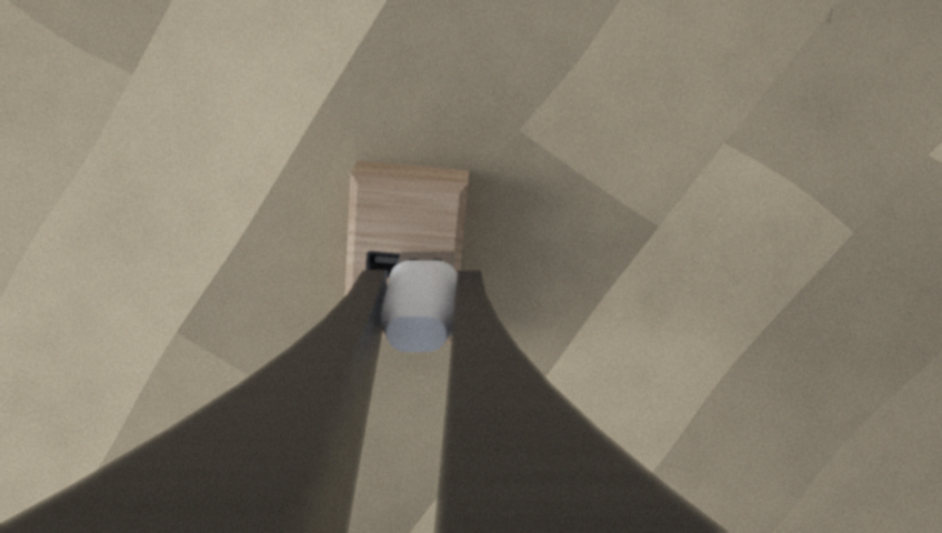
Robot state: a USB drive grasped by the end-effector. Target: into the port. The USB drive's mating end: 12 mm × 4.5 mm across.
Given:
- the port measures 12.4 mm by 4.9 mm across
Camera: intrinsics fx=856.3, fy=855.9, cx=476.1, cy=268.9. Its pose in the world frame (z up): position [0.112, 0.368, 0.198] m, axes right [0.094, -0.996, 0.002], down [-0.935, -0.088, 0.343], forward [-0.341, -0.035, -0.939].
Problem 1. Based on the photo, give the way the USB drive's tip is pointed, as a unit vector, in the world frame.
[0.03, 0.00, -1.00]
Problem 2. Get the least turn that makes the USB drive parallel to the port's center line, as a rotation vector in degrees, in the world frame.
[0, 2, 0]
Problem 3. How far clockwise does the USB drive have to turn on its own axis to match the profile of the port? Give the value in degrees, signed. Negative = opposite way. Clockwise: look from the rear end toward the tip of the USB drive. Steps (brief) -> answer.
Across its tip, its midline runs from x=400, y=260 to x=453, y=260
Matched to the port, that would run from x=400, y=258 to x=453, y=262
So it's rolled about 5° counterclockwise
So: 5
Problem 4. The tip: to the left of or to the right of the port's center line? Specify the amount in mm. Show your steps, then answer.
Tip at x=427, y=260, port at x=395, y=265
Gap along the axis ≈ 0.2 mm
Pushed straight in, it lands at x=427, y=260
Its miss has a component of 29.6 px right
Scale that way ≈ 4.4 px/mm
Offset = 29.6 / 4.4 = 6.7 mm
So: right, 6.7 mm
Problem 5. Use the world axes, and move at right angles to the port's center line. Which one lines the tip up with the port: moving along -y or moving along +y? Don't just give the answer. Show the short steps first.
Move right ≈ -6.7 mm, along [-0.12, -0.99, 0.00]
Move to the far side ≈ 2.9 mm, along [-0.99, 0.12, 0.00]
y: -6.7 × -0.99 + 2.9 × 0.12 = 7.0 mm
So: +y
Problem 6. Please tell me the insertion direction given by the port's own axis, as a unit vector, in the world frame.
[0.00, 0.00, -1.00]
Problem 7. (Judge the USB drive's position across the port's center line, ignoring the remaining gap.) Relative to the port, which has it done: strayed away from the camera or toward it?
toward
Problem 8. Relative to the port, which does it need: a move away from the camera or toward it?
away
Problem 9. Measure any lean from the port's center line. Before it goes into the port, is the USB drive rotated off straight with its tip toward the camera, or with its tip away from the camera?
It's rotated with its tip toward the camera.
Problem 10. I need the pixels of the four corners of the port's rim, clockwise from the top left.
x=369, y=253, x=423, y=257, x=422, y=278, x=368, y=273
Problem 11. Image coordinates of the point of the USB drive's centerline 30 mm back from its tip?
x=418, y=316
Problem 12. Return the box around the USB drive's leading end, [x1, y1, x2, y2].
[400, 251, 453, 269]
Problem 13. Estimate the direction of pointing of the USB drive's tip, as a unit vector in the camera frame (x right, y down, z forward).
[0.00, -0.37, 0.93]
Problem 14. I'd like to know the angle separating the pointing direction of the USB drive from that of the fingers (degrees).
0 degrees
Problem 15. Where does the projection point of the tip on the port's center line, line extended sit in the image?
x=395, y=266
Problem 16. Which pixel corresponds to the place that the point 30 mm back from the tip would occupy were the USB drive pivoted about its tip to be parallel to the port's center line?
x=419, y=311
